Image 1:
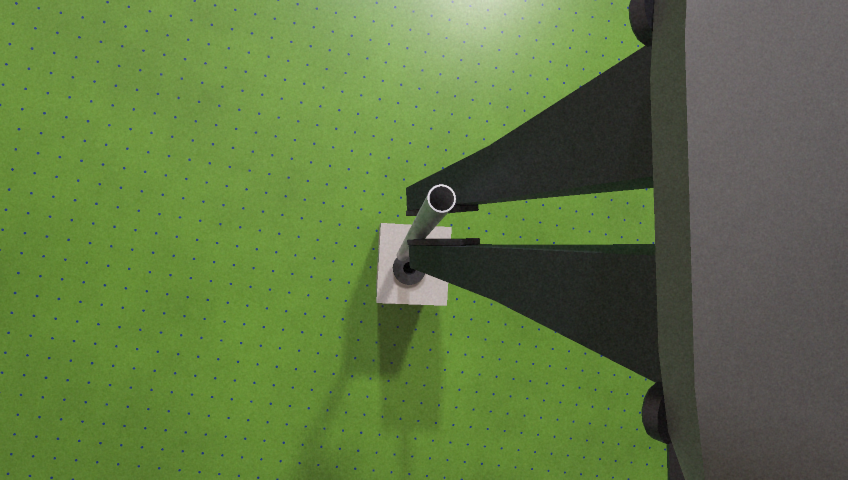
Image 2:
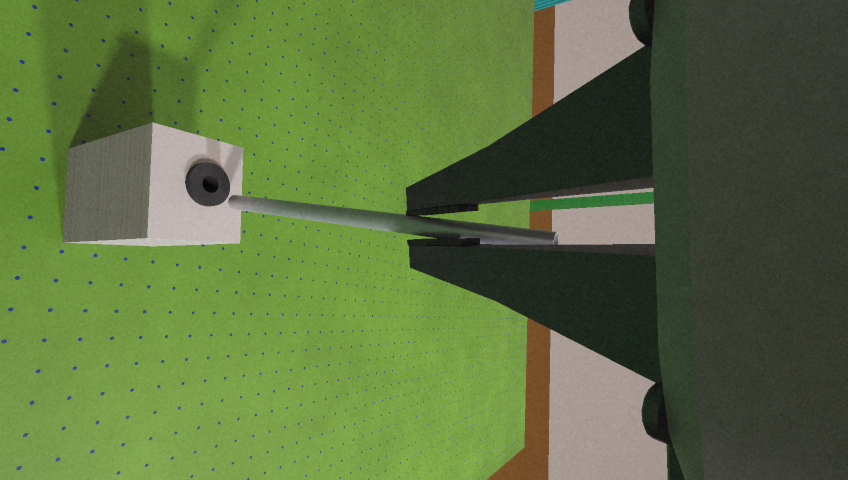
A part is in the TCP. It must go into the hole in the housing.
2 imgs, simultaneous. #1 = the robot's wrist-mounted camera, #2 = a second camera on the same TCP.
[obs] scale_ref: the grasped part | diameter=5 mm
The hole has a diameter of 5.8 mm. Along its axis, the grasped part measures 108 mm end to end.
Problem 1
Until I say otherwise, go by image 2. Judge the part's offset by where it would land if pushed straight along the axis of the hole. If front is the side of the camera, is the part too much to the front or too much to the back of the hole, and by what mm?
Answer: Too much to the back, 2.3 mm.

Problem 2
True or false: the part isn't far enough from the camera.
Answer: False

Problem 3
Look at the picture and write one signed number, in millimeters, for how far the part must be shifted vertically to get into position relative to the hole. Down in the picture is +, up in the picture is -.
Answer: -7.0 mm

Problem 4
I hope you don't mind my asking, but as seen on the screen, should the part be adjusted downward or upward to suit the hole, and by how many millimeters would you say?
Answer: Upward, 7.0 mm

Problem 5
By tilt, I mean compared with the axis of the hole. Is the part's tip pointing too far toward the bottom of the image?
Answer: No

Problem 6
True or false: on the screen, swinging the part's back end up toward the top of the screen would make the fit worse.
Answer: False

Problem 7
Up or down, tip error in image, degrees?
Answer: Up 8.6°
